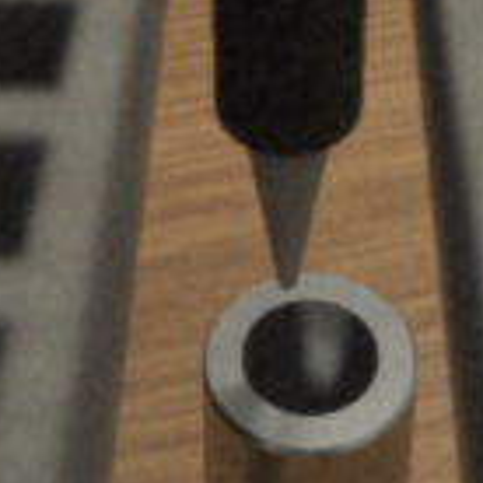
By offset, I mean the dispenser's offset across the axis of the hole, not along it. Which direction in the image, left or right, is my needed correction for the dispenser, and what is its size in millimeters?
Right, 2 mm
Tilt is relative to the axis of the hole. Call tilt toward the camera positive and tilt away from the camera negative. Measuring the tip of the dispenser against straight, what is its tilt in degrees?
-2°
